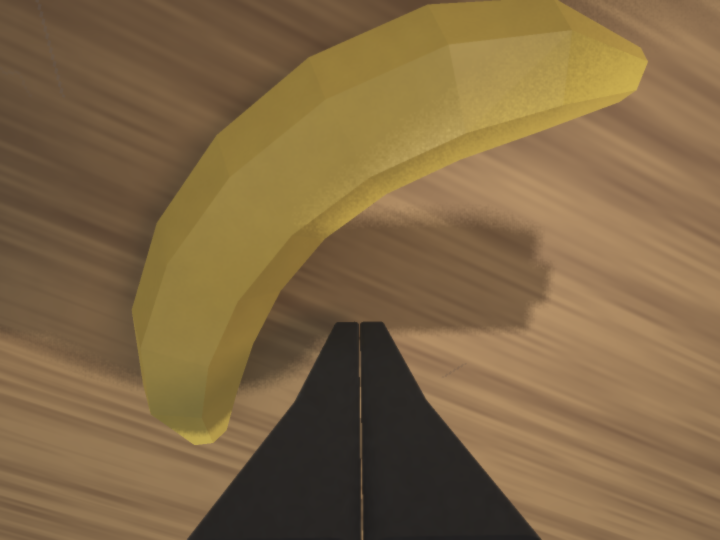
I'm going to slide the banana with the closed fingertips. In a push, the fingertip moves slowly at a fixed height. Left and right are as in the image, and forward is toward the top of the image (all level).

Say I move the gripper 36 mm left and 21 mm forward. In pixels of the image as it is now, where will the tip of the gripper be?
[201, 251]

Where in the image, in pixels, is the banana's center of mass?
[302, 215]

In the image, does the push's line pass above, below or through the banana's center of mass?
Below it

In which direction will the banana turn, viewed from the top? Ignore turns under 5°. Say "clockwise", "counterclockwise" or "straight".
clockwise
